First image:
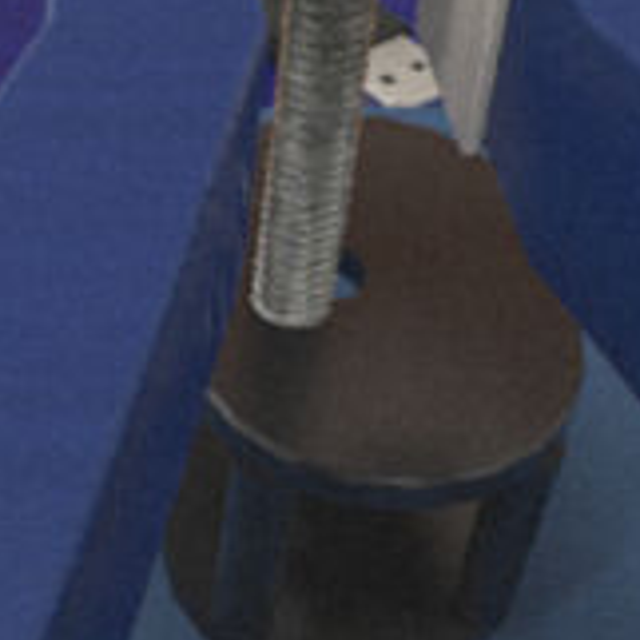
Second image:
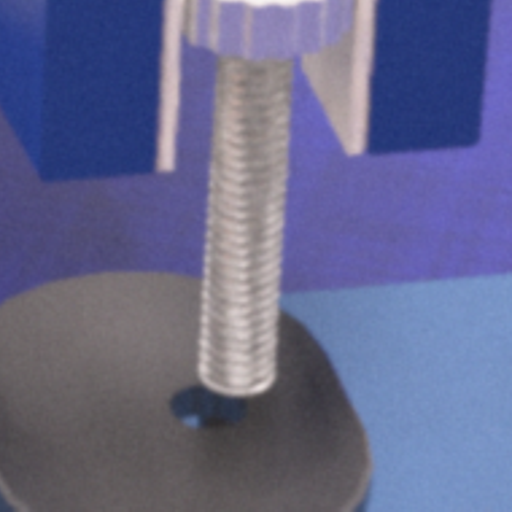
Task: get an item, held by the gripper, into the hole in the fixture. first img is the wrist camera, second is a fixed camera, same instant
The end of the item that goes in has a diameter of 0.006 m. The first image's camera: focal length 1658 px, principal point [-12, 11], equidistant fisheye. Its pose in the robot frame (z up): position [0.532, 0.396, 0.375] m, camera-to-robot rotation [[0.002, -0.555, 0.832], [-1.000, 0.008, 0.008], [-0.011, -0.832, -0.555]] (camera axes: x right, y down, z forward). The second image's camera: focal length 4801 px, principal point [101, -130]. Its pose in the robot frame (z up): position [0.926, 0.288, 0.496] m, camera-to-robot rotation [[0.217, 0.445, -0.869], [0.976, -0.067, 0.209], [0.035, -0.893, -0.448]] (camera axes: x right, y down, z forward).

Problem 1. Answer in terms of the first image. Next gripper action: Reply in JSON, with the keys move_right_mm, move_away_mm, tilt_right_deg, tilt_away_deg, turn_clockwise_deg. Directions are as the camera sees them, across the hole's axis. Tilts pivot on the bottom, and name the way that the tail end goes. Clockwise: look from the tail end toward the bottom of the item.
{"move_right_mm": 2.1, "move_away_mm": 4.1, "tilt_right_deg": 0, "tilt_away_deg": -1, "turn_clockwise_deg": 0}
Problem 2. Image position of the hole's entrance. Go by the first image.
[325, 270]
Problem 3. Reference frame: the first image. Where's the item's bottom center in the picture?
[292, 302]
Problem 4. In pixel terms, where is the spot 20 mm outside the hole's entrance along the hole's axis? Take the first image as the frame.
[358, 52]
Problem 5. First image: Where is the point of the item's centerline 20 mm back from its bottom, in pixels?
[321, 78]
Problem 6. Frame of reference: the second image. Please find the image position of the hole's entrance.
[208, 406]
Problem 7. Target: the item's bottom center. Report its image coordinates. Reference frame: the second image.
[236, 376]
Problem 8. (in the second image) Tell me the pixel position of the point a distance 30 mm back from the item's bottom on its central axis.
[256, 44]
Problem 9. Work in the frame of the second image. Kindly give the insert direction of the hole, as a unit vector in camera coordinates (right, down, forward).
[-0.03, 0.89, 0.45]
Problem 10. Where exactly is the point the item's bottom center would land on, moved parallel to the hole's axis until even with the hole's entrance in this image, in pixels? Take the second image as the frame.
[236, 378]
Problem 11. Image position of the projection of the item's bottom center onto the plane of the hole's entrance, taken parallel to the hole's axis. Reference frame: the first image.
[291, 304]
